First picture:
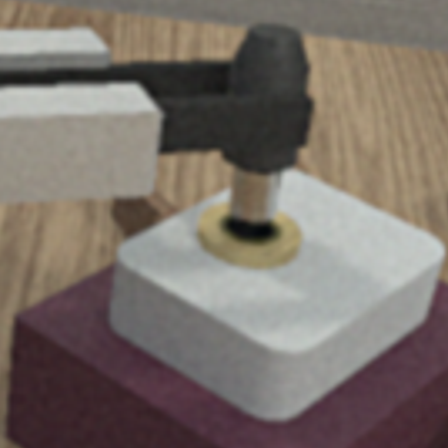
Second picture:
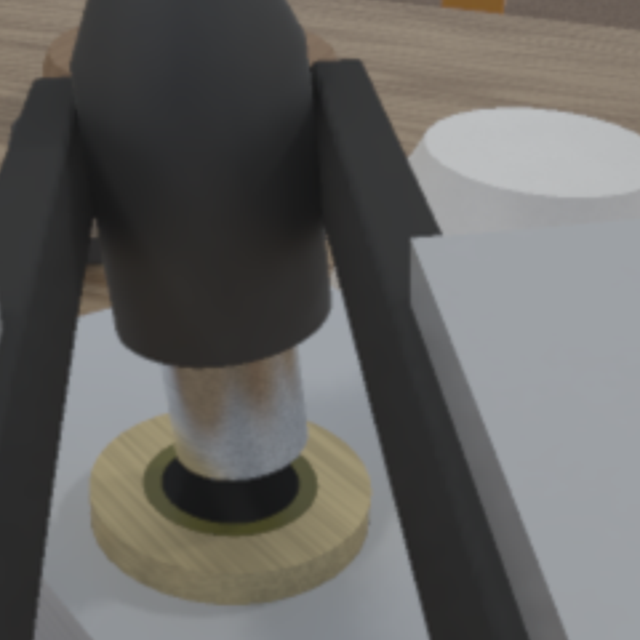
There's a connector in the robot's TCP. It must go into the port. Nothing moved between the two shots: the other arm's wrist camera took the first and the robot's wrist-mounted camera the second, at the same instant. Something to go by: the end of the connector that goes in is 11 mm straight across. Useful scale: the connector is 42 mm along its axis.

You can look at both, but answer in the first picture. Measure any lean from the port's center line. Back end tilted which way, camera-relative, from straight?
Away from the camera.
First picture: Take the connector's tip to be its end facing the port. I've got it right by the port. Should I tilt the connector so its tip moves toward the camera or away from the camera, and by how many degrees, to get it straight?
Tip away from the camera, 7°
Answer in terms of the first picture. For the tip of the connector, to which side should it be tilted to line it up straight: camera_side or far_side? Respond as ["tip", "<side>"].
["tip", "far_side"]
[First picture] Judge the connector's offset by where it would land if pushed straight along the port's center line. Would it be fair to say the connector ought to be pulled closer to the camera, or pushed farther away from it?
pushed
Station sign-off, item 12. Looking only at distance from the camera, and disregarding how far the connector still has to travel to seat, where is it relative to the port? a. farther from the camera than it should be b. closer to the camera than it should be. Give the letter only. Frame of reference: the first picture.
b
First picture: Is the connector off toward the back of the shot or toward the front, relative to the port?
Toward the front
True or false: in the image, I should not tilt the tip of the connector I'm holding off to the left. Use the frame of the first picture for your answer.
False
